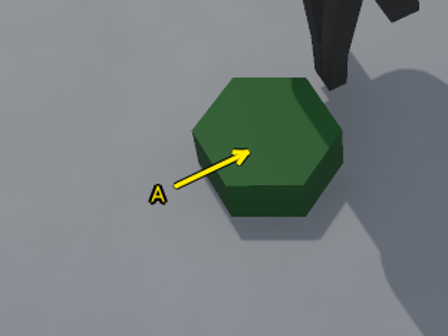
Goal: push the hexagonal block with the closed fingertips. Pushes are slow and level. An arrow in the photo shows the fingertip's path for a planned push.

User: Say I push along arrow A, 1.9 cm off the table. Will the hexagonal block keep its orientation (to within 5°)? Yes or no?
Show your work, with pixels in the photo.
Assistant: The push goes from (176, 185) to (246, 152).
In the photo, it goes mostly right.
The center of mass is at (269, 146). Projected to the push's height, it's at (268, 139).
The push's line passes through the center of mass.
Pushing right, through the center of mass, slides it with almost no turn.
Answer: Yes
